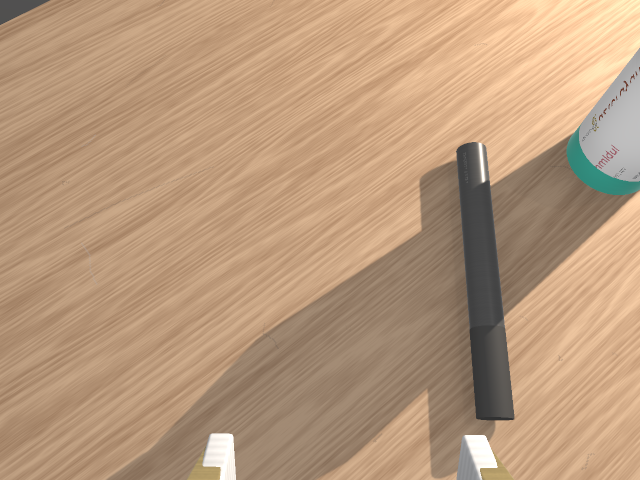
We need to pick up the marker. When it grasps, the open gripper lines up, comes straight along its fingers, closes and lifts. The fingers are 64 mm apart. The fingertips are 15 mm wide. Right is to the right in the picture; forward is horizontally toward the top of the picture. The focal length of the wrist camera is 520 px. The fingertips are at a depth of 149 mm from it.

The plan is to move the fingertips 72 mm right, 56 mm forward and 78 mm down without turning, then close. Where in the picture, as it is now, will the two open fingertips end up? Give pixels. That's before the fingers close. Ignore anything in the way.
(420, 329) and (557, 330)

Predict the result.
It's held firmly, and lifts cleanly.

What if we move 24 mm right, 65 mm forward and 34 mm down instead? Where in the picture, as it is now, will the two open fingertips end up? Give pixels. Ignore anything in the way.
(317, 282) and (479, 283)

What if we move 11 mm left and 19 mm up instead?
(180, 455) and (433, 457)
